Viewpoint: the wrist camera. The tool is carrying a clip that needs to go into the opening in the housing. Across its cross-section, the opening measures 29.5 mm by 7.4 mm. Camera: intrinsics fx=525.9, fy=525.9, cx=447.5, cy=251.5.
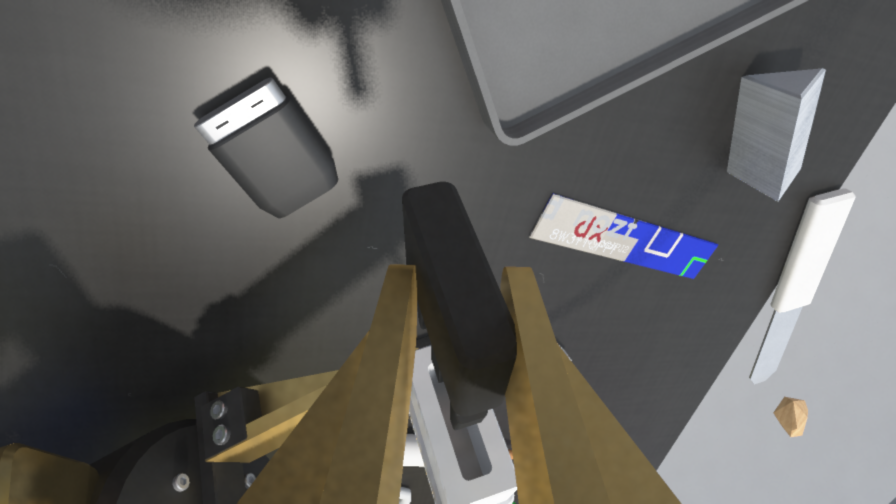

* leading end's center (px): (448, 367)
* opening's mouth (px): (458, 415)
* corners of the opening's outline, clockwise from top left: (426, 365), (453, 356), (494, 472), (464, 482)
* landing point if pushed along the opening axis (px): (444, 402)
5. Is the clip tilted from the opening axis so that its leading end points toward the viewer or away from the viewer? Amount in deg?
toward, 2°
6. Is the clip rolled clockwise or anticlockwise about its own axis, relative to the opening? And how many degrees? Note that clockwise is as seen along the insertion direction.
clockwise, 1°
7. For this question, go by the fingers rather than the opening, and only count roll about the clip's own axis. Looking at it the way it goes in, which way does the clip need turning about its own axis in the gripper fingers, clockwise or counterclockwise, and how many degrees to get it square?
19° clockwise
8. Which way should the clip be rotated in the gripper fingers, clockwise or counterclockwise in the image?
Clockwise
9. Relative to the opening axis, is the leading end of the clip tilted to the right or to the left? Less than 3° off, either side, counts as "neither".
neither
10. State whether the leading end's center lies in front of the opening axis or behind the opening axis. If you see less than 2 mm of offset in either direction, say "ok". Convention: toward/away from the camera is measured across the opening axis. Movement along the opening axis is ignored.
behind
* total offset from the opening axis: 4.7 mm
